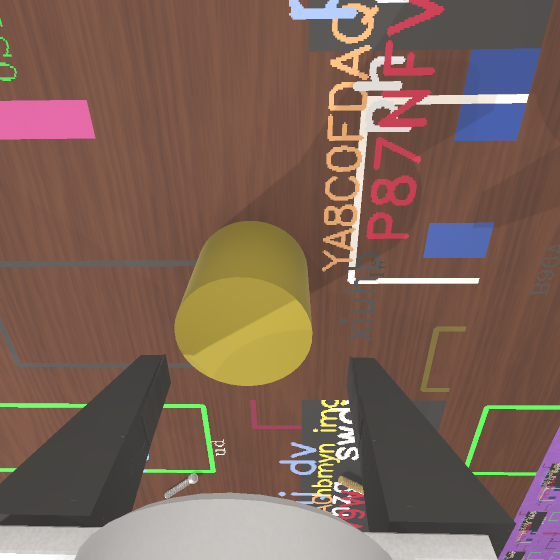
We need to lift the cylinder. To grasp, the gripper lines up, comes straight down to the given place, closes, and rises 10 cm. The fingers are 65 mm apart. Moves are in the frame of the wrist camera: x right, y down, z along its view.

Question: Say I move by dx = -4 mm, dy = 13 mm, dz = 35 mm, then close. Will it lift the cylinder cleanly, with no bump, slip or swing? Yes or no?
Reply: No
